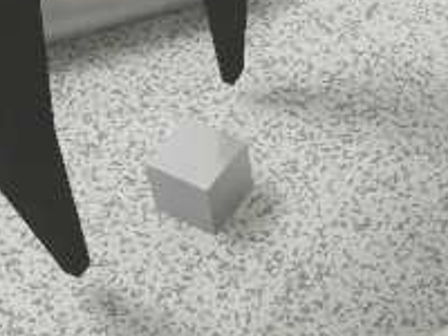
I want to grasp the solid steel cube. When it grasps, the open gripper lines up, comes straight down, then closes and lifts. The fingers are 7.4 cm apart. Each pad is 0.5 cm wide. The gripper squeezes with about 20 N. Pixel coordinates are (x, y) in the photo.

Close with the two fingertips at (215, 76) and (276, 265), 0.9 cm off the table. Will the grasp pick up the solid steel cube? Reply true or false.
false
